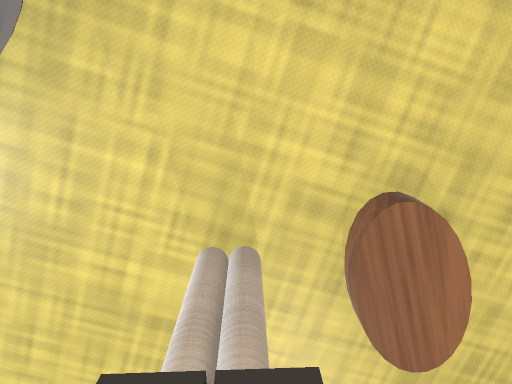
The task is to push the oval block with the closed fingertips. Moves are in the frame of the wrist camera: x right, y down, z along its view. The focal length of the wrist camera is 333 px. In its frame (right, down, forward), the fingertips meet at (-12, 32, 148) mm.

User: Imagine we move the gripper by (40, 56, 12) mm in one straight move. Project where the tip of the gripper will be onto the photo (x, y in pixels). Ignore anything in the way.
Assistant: (314, 375)

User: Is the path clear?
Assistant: Yes
